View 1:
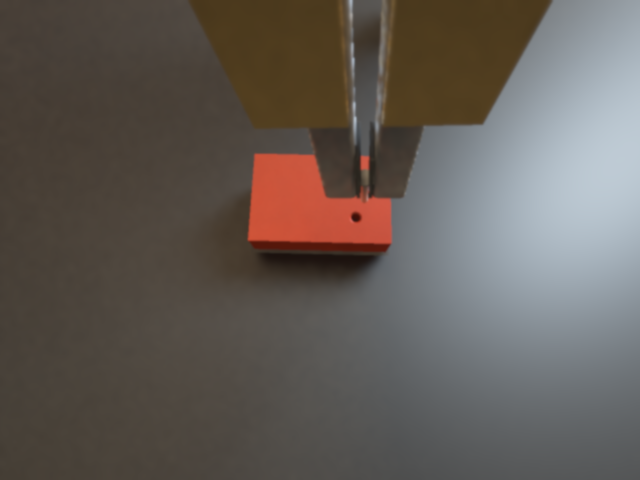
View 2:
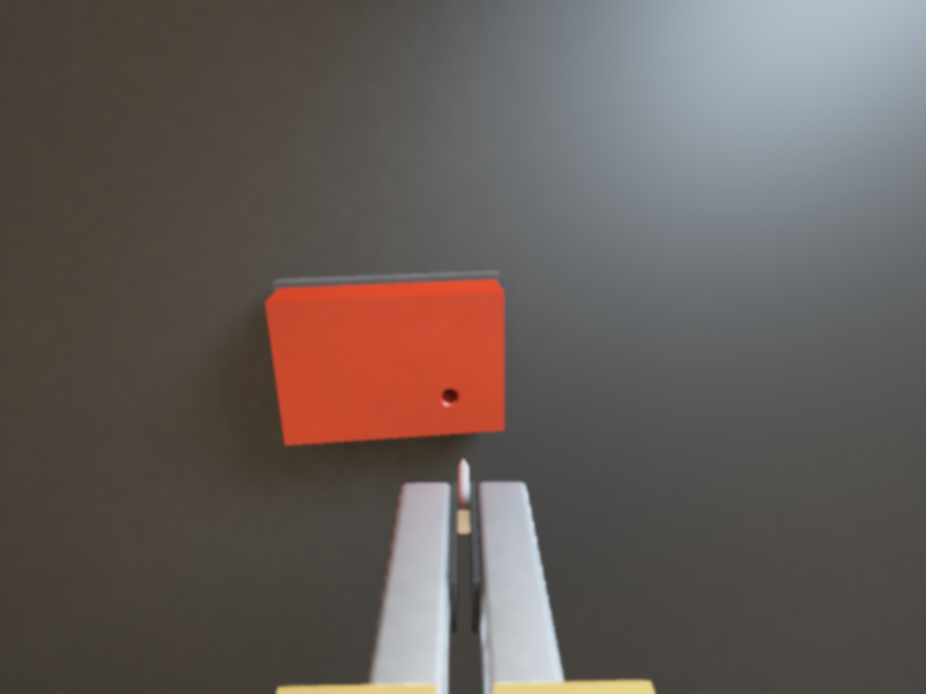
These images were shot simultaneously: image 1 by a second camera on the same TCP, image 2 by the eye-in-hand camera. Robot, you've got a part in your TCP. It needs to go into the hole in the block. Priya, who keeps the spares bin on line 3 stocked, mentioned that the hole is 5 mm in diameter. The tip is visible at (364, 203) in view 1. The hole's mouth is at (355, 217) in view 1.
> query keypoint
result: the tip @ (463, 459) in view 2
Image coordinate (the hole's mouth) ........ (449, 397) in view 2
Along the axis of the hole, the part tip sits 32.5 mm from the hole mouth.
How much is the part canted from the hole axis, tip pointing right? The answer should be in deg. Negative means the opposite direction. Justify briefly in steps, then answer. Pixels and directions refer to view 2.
Tip at (463, 459)
20 mm back along its center line: (463, 503)
If it were straight, that would be at (471, 501)
The difference has a component of 8.3 px left
At about 4.21 px/mm, that's 8.3 / 4.21 = 2.0 mm
Its back end leans asin(2.0 / 20) = 6° that way, so its tip points right
=> 6
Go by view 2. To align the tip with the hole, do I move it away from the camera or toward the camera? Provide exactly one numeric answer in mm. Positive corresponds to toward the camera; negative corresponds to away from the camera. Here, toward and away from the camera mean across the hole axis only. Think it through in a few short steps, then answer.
View 2: tip at (463, 459), hole at (449, 397)
View 1: tip at (364, 203), hole at (355, 217)
Let g be the gap along the axis, d the offset away from view 2's camera, and s the offset to the right in view 2
s ≈ 0.3 mm
In view 2 it looks 17.3 mm out along the axis: 0.4 g + 0.91 d = 17.3
In view 1 it looks 6.7 mm out along the axis: 0.32 g - 0.88 d + 0.36 s = 6.7
Solving: g = 33.0 mm, d = 4.5 mm
=> 4.5
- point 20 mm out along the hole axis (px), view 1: (359, 203)
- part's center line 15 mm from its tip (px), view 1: (364, 189)
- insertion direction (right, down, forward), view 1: [0.00, 0.26, 0.97]
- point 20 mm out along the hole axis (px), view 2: (455, 424)
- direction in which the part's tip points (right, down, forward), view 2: [-0.02, -0.33, 0.94]
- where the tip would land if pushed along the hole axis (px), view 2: (453, 409)
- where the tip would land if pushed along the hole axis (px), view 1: (357, 225)
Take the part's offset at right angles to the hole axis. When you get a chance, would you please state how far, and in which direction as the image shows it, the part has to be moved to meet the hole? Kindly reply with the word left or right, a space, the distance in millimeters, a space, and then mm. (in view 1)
left 2.0 mm
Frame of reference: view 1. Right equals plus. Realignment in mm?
-2.0 mm
